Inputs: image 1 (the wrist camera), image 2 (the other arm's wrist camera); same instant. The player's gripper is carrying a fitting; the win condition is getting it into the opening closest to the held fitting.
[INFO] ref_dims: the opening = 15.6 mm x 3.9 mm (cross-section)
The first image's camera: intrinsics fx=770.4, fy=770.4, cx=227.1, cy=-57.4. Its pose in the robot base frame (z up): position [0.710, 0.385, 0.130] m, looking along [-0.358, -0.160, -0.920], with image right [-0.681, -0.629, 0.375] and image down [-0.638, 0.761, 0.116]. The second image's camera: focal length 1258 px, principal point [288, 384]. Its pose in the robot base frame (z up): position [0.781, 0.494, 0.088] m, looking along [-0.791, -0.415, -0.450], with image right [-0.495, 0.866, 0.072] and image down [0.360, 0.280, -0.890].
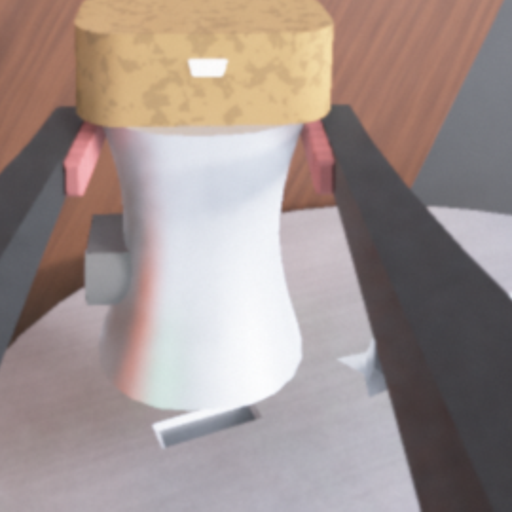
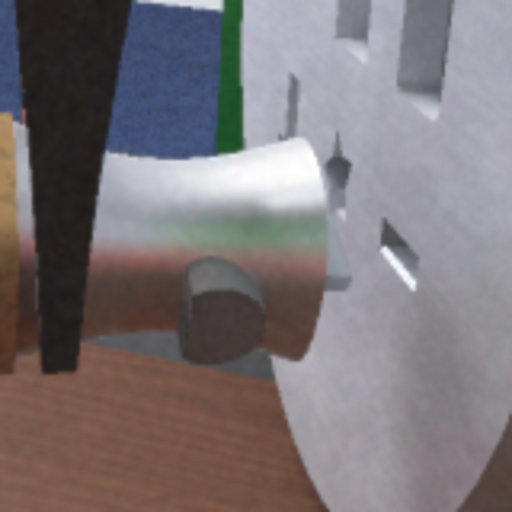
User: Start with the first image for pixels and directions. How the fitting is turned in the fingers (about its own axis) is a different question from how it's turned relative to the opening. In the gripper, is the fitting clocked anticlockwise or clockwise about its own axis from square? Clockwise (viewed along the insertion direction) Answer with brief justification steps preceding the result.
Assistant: Across its tip, its midline runs from [156, 375] to [242, 372]
Square in the fingers, that would run from [156, 373] to [242, 374]
So it's rolled about 4° anticlockwise
Answer: anticlockwise
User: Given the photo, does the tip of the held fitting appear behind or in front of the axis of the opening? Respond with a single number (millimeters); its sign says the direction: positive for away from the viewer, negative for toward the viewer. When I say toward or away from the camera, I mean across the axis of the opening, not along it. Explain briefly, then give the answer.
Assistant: The first image: tip at [199, 374], opening at [207, 421]
The second image: tip at [340, 251], opening at [398, 253]
Let g be the gap along the axis, d the offset away from the first image's camera, and s the offset to the right in the first image
s ≈ -1.2 mm
In the first image it looks 6.4 mm out along the axis: 0.78 g + 0.63 d = 6.4
In the second image it looks -0.3 mm across the axis (down is positive): 0.75 d - 0.66 s = -0.3
Solving: g = 9.4 mm, d = -1.5 mm
Answer: -1.5
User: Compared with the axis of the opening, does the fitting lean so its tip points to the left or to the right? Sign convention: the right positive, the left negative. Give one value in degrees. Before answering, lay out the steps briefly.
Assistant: Tip at [199, 374]
50 mm back along its center line: [202, 71]
If it were straight, that would be at [196, 66]
The difference has a component of 6.4 px to the right
At about 6.74 px/mm, that's 6.4 / 6.74 = 0.9 mm
Its back end leans asin(0.9 / 50) = 1° that way, so its tip points to the left
Answer: -1
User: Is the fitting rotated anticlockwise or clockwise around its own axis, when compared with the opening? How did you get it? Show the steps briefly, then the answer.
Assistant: Across its tip, its midline runs from [156, 375] to [242, 372]
Matched to the opening, that would run from [158, 385] to [239, 363]
So it's rolled about 18° clockwise
Answer: clockwise
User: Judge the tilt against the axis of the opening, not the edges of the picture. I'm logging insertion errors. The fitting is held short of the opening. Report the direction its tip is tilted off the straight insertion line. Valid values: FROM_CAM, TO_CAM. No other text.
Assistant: FROM_CAM
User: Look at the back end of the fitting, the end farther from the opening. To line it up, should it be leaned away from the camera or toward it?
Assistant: Away
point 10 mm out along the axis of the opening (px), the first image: [207, 364]
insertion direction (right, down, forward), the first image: [0.01, 0.99, 0.13]
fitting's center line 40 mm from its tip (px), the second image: [61, 243]
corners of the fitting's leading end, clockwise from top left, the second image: [333, 216], [352, 275], [348, 289], [329, 229]
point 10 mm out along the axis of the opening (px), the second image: [333, 254]
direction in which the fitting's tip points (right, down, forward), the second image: [0.97, 0.00, 0.25]
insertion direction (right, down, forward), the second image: [0.97, -0.04, 0.24]
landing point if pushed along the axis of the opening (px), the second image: [402, 250]
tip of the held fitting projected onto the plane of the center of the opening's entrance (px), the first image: [200, 428]
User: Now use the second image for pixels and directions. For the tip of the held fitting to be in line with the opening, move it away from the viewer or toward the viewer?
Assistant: away
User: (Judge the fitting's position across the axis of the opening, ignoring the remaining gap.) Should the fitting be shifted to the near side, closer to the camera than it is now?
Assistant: No
